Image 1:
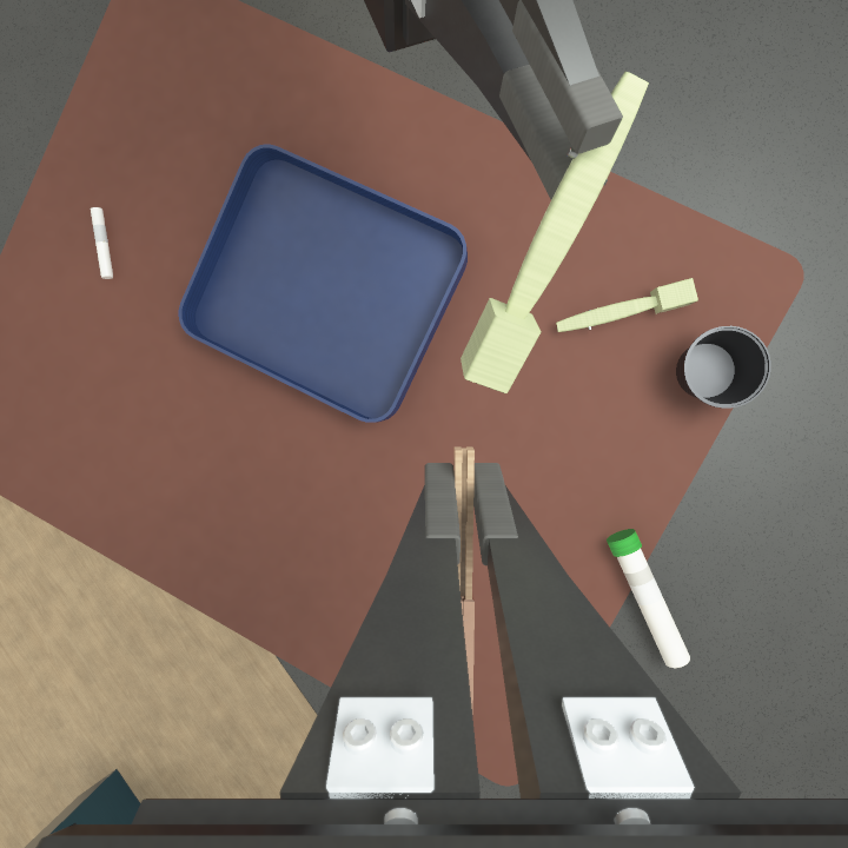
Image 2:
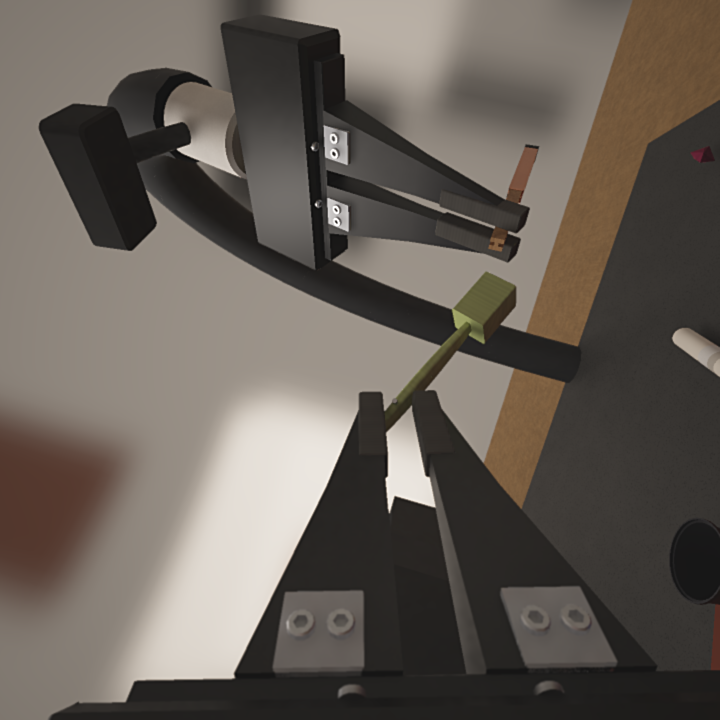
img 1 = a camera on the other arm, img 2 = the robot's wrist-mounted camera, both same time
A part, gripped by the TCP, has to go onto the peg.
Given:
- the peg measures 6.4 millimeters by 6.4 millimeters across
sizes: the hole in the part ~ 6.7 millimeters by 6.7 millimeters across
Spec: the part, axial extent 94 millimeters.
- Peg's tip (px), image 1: (464, 448)
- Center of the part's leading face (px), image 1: (483, 375)
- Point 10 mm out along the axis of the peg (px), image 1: (464, 419)
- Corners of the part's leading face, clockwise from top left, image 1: (460, 357), (500, 372), (507, 394), (463, 379)
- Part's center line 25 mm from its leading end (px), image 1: (516, 311)
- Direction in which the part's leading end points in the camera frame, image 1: [-0.37, 0.78, 0.50]
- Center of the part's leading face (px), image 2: (501, 288)
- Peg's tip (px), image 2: (496, 244)
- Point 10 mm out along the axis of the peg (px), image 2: (492, 255)
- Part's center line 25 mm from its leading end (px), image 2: (466, 328)
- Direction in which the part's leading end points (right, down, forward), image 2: [0.66, -0.73, 0.18]
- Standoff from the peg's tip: 24.0 mm
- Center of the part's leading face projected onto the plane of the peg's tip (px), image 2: (510, 260)
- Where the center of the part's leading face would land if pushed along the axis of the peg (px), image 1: (482, 443)
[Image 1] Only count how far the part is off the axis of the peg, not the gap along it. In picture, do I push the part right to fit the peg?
No
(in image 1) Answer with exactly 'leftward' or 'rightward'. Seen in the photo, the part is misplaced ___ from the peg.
rightward
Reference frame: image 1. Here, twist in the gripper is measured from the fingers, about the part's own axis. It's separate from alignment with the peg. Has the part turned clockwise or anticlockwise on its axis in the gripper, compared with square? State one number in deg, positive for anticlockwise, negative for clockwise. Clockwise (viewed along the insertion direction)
20
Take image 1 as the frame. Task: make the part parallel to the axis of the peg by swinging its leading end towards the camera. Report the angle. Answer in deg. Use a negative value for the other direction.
21
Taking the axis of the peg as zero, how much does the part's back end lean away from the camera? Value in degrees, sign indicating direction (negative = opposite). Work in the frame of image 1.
-21
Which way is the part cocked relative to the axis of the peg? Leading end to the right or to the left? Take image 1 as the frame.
Left
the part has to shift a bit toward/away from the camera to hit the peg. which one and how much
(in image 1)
toward, 8.8 mm
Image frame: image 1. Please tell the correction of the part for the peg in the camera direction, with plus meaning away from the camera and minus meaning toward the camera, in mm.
-8.8 mm
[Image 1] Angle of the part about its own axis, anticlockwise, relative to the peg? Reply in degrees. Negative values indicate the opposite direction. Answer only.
6
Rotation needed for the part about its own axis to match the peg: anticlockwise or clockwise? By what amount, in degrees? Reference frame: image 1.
Clockwise, 6°
